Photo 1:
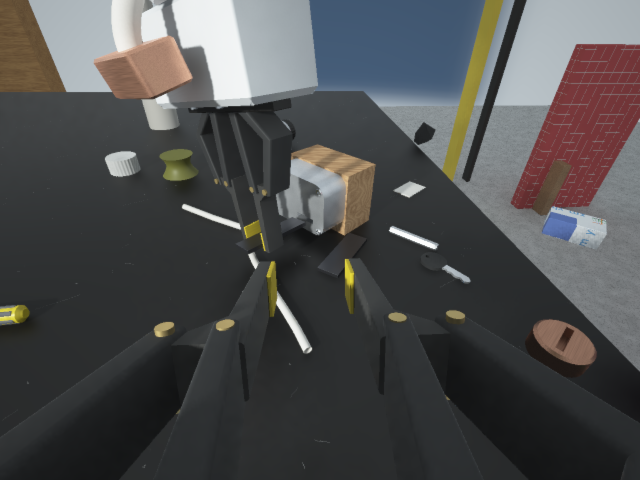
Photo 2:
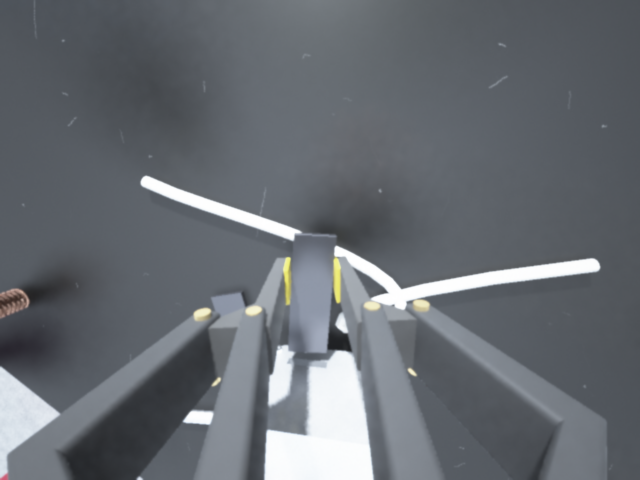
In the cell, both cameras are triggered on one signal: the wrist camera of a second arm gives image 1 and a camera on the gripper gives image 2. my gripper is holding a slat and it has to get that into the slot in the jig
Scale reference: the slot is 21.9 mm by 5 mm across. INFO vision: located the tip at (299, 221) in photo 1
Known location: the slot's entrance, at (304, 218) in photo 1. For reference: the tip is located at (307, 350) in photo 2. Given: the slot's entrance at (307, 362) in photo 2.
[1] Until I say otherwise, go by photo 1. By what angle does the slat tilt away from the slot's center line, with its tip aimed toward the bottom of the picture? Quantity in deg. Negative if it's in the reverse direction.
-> 1
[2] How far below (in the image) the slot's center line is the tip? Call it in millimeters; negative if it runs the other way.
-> 0.0
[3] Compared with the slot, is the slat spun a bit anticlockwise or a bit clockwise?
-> anticlockwise
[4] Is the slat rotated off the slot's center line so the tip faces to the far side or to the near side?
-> near side
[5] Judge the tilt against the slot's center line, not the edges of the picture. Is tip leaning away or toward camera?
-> toward
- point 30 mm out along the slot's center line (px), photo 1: (281, 229)
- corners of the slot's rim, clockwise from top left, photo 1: (297, 211), (312, 220), (312, 224), (297, 216)
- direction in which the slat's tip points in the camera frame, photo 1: [0.73, -0.41, 0.55]
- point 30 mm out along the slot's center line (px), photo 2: (307, 313)
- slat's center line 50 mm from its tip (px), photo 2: (313, 262)
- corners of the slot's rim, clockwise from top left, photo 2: (288, 357), (327, 362), (326, 368), (286, 363)
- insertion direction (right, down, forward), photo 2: [-0.02, 0.97, 0.25]
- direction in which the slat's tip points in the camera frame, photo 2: [-0.07, 0.97, 0.24]
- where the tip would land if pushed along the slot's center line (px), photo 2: (307, 362)
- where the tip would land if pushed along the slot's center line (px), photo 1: (304, 218)
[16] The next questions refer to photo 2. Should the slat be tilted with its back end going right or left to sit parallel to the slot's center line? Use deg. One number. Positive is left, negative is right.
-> 3
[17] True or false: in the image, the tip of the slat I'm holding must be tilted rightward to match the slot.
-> True
